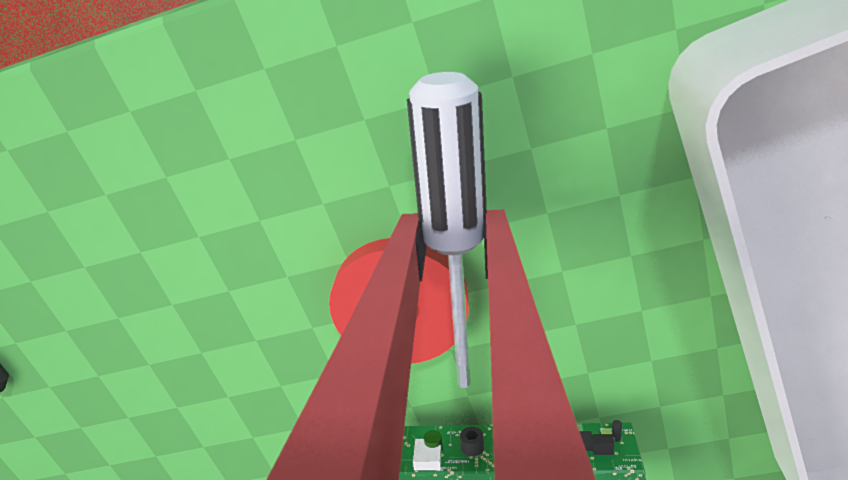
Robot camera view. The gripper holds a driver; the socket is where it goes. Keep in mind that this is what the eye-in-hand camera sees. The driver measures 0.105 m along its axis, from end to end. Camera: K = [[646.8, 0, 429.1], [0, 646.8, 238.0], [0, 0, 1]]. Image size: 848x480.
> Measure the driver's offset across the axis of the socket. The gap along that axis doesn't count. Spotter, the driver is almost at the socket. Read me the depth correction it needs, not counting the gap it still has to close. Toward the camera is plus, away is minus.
-2 mm
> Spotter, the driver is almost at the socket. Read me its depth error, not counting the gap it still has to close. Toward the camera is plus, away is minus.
+2 mm
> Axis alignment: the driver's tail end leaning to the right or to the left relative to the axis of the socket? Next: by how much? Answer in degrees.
0°
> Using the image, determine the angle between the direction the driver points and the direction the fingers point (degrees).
89°
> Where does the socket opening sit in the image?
(471, 435)
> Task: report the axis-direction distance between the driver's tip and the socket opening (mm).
26 mm
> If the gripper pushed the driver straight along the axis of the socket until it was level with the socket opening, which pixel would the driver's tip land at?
(468, 439)
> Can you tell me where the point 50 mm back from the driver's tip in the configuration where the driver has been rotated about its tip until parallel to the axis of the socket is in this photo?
(455, 259)
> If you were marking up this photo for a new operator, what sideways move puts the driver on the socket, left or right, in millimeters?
Right, 1 mm
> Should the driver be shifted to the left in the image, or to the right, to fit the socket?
It should be shifted to the right.
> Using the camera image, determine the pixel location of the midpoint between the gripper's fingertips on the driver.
(454, 228)
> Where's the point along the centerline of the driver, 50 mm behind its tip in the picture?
(455, 259)
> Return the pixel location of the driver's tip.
(464, 384)
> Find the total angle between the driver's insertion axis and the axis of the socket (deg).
0°
